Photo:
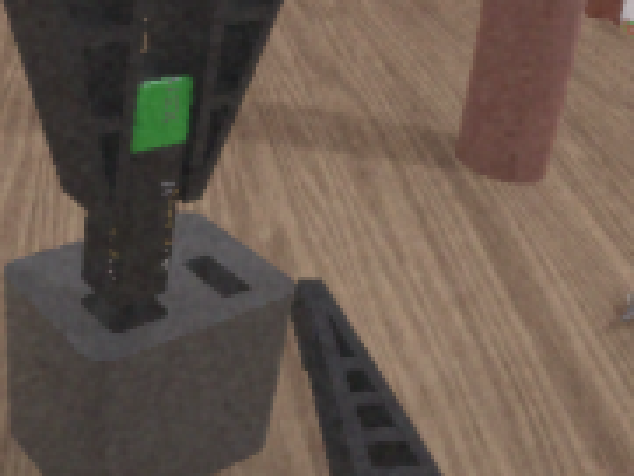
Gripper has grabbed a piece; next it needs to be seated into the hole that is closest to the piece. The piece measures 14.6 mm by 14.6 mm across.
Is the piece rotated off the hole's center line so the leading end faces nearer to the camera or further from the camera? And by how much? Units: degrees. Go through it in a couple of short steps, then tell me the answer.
If it were straight, the piece would be seen about 57° from end-on
It's seen about 56° from end-on
Its tail end leans 57 - 56 = 1° nearer to the camera, so its leading end points further from the camera
Final answer: further, 1°

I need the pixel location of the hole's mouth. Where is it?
(124, 306)

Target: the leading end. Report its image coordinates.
(123, 283)

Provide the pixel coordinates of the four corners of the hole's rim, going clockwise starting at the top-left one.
(75, 298), (133, 279), (173, 314), (113, 335)

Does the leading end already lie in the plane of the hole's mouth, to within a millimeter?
no

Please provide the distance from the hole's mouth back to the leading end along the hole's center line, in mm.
8.1 mm

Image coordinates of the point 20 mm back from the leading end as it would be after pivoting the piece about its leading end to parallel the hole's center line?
(127, 201)

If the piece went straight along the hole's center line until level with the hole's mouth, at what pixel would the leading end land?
(121, 314)

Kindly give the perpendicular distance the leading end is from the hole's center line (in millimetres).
3.1 mm
